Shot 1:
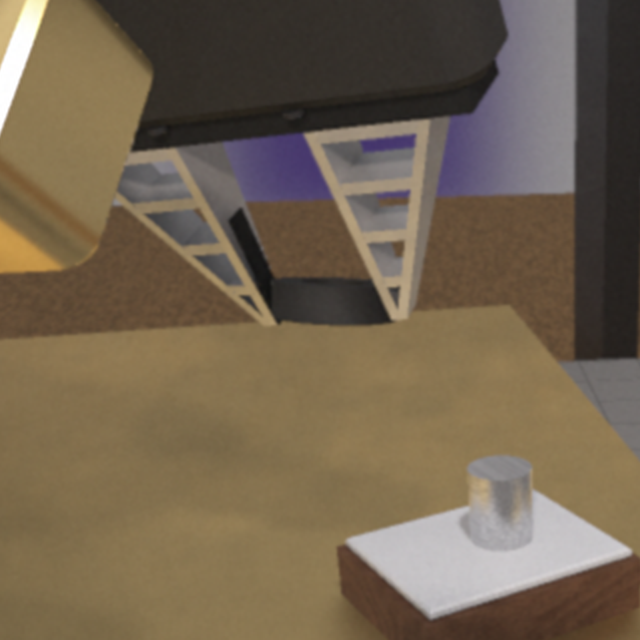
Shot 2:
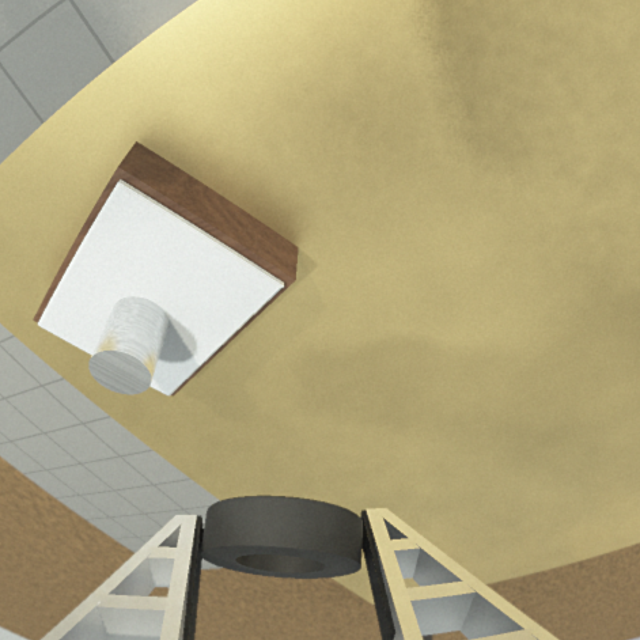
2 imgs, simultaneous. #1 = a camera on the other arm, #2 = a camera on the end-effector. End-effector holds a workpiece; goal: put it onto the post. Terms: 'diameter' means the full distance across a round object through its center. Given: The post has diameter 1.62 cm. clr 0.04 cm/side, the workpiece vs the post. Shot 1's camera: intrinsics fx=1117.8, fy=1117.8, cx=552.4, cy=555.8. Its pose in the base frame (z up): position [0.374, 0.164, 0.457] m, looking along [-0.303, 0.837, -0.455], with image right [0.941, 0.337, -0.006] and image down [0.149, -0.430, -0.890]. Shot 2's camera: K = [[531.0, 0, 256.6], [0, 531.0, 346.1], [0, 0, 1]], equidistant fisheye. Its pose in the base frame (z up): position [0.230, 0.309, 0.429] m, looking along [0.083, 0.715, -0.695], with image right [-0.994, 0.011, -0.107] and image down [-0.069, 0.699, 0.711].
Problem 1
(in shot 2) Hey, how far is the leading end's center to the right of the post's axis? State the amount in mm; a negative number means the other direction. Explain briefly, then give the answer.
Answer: Leading end at (284, 520), post at (119, 373)
Gap along the axis ≈ 34.2 mm
Pushed straight on, it lands at (295, 386)
Its miss has a component of 175.9 px to the right
Scale that way ≈ 4.24 px/mm
Offset = 175.9 / 4.24 = 41.5 mm
Final answer: 41.5
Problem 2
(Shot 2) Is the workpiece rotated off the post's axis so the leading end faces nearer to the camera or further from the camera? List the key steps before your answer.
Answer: Leading end at (284, 520)
10 mm back along its center line: (280, 570)
If it were straight, that would be at (280, 567)
The difference has a component of 3.6 px further from the camera
At about 2.16 px/mm, that's 3.6 / 2.16 = 1.7 mm
Its rear end leans asin(1.7 / 10) = 10° that way, so its leading end points nearer to the camera
Final answer: nearer
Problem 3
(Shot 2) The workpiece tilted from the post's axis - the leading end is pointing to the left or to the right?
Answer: left
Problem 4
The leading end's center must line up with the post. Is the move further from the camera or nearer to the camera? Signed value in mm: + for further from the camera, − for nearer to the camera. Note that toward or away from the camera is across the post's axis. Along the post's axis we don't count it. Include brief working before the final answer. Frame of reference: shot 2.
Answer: Shot 2: leading end at (284, 520), post at (119, 373)
Shot 1: leading end at (335, 318), post at (499, 467)
Let g be the gap along the axis, d the offset away from shot 2's camera, and s the offset to the right in shot 2
s ≈ 41.5 mm
In shot 2 it looks 16.2 mm out along the axis: 0.79 g + 0.6 d - 0.12 s = 16.2
In shot 1 it looks -39.5 mm across the axis (right is positive): 0.59 d - 0.81 s = -39.5
Solving: g = 34.4 mm, d = -10.0 mm
Final answer: 10.0
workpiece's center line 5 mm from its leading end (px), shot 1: (335, 298)
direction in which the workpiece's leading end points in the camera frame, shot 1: [-0.05, 0.95, 0.30]
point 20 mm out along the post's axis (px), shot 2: (96, 440)
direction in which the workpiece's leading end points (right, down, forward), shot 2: [0.10, -0.82, 0.56]
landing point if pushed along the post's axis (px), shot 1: (347, 448)
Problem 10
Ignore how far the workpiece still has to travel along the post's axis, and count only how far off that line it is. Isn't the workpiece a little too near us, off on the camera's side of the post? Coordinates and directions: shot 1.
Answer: No
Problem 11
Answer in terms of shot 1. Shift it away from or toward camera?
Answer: Toward
